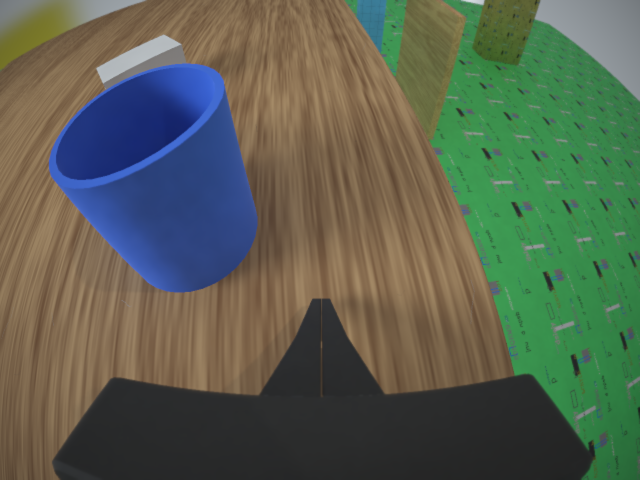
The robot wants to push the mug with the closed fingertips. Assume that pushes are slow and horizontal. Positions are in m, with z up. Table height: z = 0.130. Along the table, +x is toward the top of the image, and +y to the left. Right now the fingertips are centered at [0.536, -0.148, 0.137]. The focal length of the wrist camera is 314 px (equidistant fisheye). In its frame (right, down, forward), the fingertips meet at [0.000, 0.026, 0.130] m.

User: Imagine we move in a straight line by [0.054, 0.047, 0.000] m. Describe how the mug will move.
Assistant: It slides, and turns counterclockwise by about 15° (seen from above).
